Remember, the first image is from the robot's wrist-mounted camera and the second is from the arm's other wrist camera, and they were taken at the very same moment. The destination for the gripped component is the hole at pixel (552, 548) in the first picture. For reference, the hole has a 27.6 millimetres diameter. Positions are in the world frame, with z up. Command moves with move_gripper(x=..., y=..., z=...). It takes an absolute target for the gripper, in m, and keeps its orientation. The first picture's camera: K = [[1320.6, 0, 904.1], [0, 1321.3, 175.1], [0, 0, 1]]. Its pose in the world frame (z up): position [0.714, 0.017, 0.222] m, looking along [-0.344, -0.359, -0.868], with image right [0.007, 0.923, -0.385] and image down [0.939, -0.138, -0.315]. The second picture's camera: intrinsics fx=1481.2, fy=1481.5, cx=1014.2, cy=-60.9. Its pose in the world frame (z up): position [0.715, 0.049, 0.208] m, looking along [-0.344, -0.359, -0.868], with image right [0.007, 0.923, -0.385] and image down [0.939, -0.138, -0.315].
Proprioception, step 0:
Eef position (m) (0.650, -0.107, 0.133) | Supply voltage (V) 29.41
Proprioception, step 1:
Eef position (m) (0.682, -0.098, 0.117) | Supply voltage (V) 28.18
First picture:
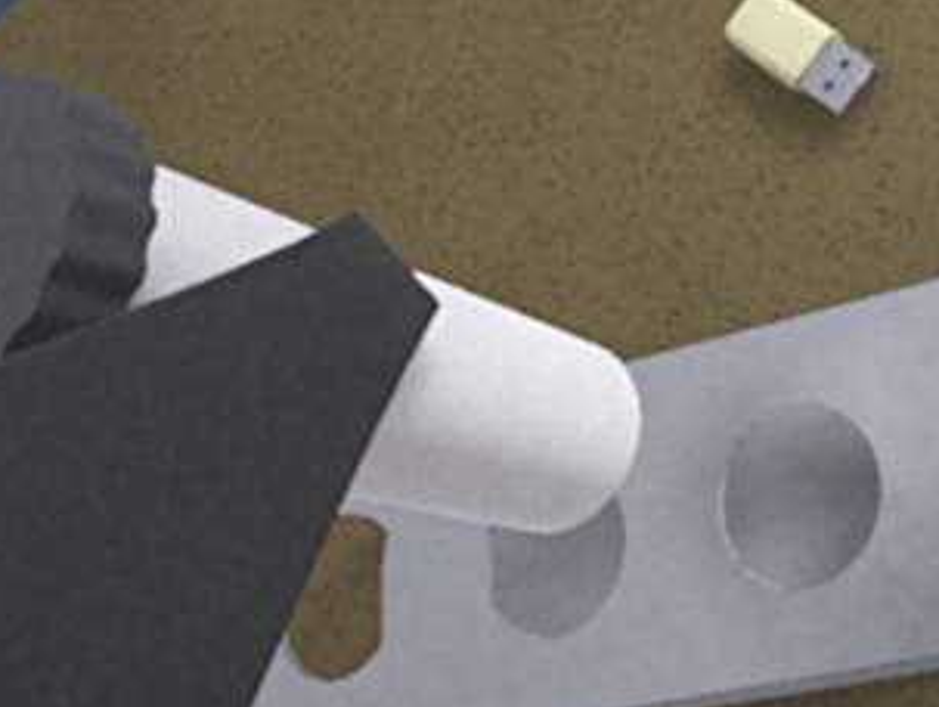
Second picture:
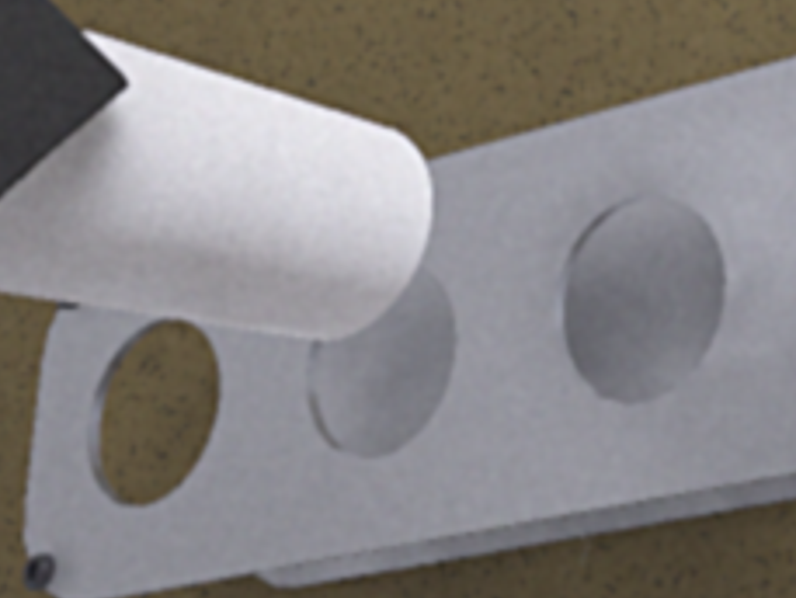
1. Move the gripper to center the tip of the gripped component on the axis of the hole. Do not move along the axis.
move_gripper(x=0.694, y=-0.120, z=0.117)

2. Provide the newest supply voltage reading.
28.18 V
